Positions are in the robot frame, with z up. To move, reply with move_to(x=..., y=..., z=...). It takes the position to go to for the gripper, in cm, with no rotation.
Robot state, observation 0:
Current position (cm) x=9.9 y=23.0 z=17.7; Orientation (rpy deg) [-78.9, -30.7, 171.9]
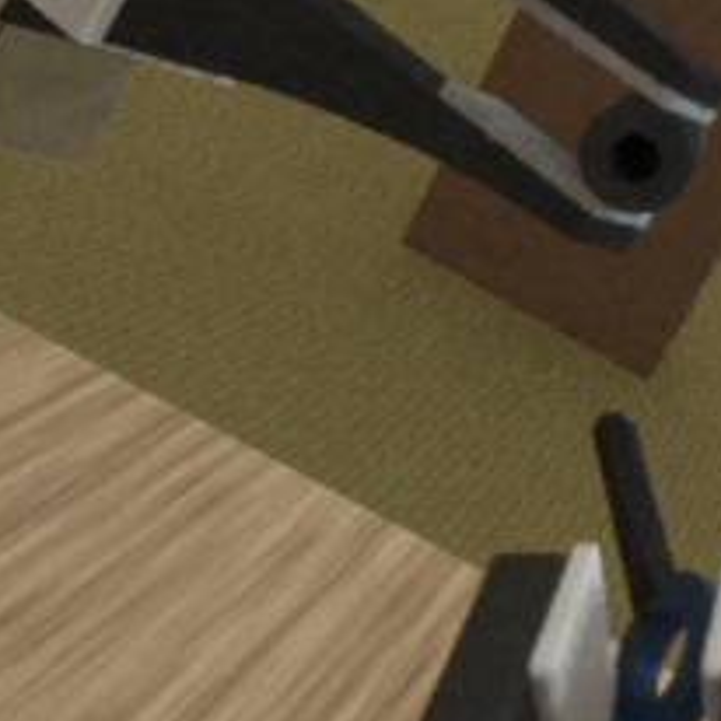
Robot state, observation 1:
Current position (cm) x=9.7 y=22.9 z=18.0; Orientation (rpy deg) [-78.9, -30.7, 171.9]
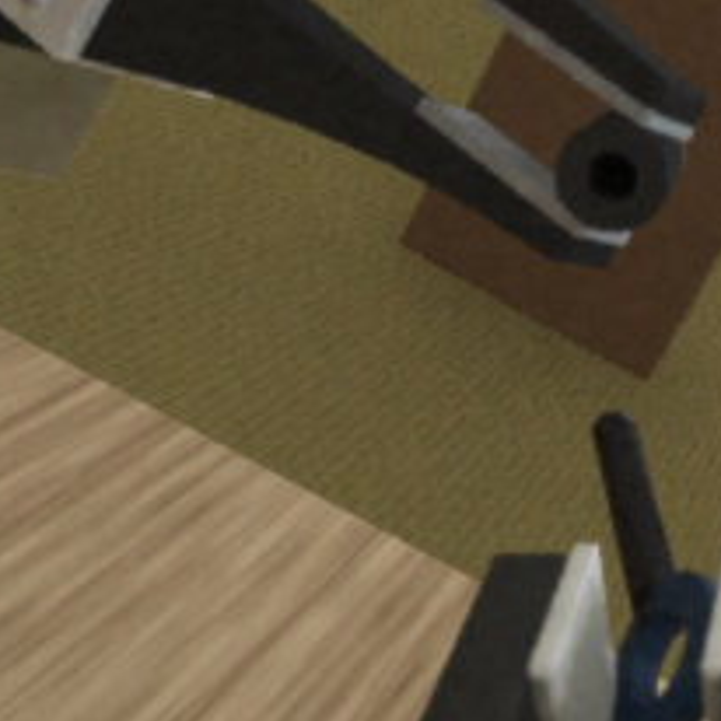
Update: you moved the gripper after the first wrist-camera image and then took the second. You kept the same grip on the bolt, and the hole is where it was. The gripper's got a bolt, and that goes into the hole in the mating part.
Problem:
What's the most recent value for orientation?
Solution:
[-78.9, -30.7, 171.9]
